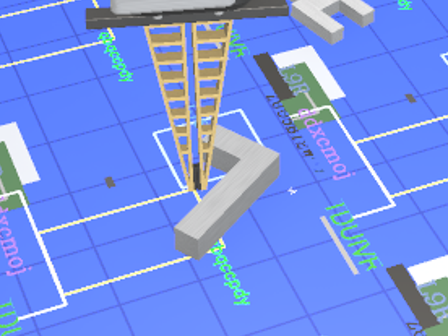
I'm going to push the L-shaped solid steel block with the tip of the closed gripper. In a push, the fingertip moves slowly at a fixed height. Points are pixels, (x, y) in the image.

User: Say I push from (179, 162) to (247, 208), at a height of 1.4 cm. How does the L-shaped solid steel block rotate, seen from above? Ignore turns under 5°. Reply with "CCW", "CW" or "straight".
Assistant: CCW
